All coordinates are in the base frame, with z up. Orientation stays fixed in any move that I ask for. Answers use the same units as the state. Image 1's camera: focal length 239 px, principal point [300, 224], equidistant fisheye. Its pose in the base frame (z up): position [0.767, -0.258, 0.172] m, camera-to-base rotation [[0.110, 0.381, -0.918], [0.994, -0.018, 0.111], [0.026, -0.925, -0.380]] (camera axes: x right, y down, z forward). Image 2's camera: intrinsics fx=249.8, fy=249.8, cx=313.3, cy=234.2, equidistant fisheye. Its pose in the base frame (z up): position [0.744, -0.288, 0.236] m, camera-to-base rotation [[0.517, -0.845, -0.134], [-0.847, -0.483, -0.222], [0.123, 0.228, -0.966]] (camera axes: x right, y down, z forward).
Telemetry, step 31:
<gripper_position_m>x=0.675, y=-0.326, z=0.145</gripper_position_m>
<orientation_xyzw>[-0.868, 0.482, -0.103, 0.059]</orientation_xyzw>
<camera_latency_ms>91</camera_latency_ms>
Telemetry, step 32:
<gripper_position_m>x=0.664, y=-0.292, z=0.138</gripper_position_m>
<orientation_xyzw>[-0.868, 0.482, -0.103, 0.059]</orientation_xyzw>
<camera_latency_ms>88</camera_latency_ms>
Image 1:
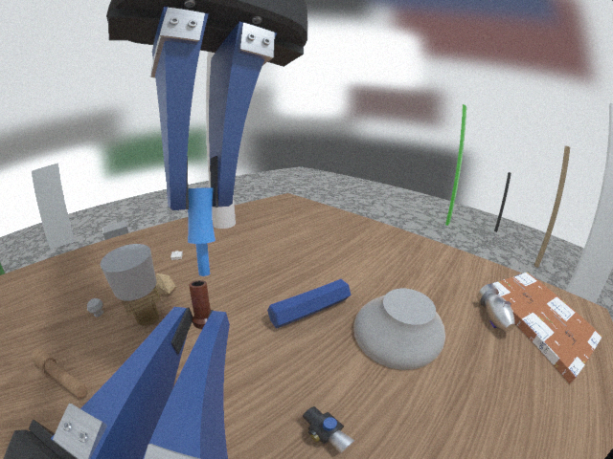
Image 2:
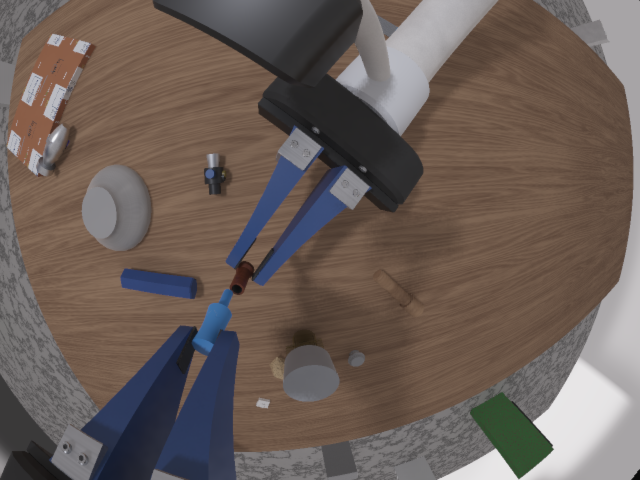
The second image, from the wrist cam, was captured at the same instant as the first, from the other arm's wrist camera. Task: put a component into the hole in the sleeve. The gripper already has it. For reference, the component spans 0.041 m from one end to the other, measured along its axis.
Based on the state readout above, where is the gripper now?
x=0.664, y=-0.292, z=0.138

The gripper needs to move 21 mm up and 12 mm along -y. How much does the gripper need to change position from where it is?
x=0.000, y=-0.012, z=0.021

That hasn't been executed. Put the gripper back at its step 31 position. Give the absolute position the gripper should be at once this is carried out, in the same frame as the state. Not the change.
x=0.675, y=-0.326, z=0.145
